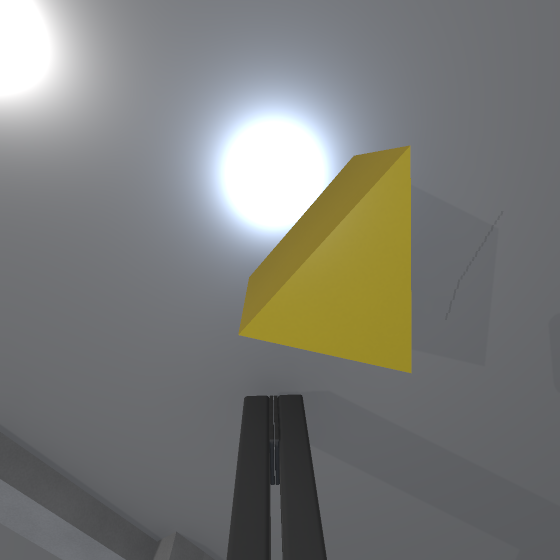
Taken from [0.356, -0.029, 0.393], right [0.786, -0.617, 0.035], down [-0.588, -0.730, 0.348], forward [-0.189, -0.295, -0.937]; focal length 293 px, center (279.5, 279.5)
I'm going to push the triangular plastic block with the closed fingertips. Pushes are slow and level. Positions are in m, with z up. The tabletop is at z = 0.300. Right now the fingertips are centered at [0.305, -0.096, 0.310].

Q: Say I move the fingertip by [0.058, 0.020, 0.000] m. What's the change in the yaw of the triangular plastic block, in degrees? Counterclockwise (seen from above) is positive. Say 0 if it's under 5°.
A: 40
